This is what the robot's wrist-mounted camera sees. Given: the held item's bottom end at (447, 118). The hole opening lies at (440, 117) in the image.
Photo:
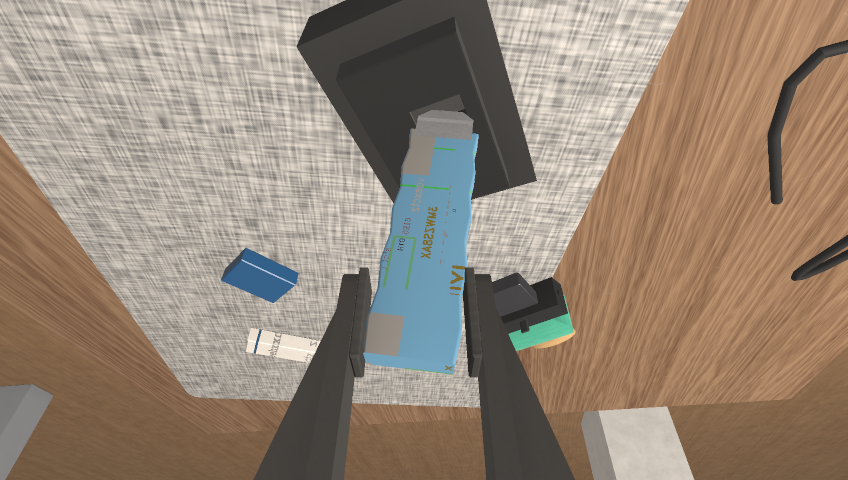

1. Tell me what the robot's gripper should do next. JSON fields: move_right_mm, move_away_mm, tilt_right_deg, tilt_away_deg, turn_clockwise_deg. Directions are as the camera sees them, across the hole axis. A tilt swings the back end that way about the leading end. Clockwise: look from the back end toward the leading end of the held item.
{"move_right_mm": -2.3, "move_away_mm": 13.1, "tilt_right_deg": 8, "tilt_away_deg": -5, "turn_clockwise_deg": -22}
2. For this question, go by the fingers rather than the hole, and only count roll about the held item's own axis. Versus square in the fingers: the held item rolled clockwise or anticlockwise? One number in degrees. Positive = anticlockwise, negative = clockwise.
0.3
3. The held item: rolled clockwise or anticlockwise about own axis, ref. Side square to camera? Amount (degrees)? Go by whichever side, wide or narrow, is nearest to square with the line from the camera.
5.3° anticlockwise
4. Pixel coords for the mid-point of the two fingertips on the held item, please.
(417, 278)
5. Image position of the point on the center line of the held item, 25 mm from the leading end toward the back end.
(438, 171)
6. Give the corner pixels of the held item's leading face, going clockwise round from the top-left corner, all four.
(432, 109), (462, 112), (461, 127), (432, 124)
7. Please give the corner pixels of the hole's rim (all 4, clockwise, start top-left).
(410, 112), (459, 94), (470, 122), (423, 138)
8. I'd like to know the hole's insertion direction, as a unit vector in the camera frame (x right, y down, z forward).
[0.00, -0.74, 0.67]
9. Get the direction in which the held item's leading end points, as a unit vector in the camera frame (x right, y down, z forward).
[0.13, -0.79, 0.60]
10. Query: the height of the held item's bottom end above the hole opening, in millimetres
21.3
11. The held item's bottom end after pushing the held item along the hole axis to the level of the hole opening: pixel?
(445, 85)
